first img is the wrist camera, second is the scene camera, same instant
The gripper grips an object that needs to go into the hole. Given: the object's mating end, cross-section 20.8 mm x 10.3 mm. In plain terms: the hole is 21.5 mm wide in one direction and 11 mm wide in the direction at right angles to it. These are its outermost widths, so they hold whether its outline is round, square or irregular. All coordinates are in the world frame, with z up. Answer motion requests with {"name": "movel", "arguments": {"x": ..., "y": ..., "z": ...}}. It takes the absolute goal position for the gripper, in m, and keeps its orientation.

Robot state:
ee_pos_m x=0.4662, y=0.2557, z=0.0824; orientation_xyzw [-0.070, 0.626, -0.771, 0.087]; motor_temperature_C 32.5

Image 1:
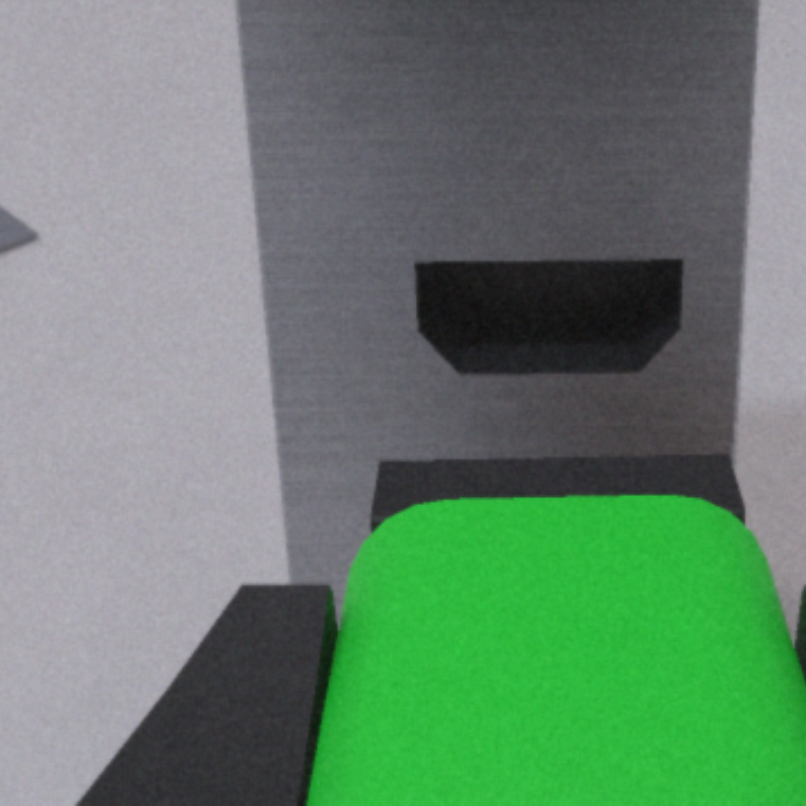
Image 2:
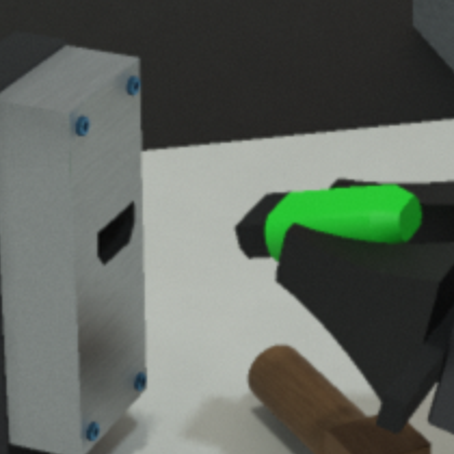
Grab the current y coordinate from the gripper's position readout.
0.2557 m
